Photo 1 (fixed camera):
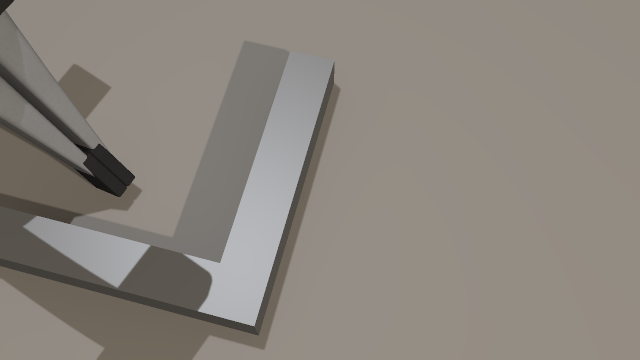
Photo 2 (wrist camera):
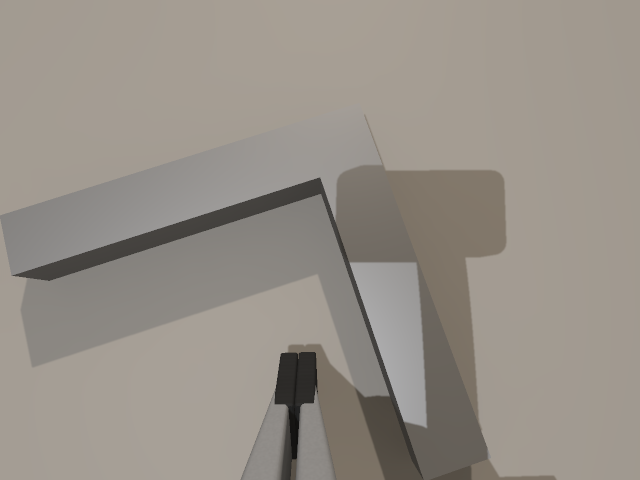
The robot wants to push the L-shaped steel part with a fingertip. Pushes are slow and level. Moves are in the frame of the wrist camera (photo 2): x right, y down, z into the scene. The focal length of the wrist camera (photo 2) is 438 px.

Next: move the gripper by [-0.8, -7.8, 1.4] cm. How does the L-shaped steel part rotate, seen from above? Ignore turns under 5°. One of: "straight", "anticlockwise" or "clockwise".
straight

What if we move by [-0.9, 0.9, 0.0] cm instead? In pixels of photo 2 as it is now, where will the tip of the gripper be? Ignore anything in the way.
[271, 404]

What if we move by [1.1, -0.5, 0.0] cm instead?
[331, 362]
